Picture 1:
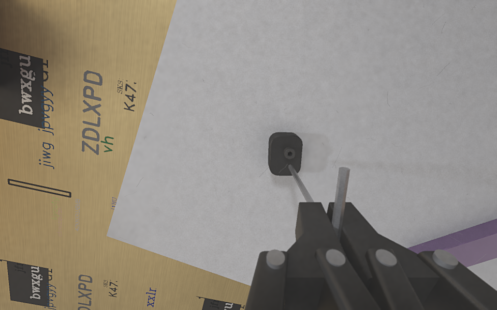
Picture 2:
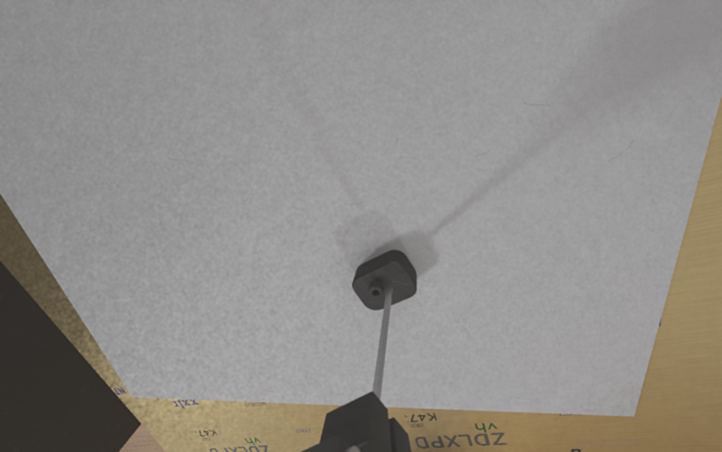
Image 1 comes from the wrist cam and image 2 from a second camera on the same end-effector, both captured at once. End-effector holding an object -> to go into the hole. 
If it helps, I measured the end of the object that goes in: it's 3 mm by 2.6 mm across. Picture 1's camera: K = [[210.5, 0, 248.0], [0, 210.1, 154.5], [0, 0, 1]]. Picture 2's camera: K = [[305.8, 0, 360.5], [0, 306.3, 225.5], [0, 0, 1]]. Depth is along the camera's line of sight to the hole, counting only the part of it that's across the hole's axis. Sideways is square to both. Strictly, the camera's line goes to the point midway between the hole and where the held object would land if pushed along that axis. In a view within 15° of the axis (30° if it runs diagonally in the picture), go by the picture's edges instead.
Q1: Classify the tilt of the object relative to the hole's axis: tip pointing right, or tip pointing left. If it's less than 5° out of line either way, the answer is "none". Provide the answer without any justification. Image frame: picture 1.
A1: none
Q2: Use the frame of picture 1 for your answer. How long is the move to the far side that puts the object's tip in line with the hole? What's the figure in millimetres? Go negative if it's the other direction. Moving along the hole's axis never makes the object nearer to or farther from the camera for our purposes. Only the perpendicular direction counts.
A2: -7.0
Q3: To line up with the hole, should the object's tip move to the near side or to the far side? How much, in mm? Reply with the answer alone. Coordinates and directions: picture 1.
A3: 7.0 mm to the near side
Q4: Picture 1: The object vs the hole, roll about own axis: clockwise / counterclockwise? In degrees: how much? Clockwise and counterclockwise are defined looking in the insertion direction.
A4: Hard to tell from this view: probably between 8.0° clockwise and 36.0° counterclockwise. I'd look again from closer, or from another side.
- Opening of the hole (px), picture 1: (290, 154)
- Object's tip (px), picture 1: (290, 166)
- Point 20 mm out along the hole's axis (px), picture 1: (296, 164)
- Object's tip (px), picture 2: (389, 288)
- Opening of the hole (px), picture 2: (375, 293)
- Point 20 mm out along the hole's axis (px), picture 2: (370, 322)
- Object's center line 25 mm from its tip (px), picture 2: (385, 326)
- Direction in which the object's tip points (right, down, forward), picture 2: [0.16, -0.41, 0.90]
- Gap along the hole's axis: 1.4 mm
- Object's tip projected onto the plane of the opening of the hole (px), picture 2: (390, 286)
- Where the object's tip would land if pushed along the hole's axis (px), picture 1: (289, 165)
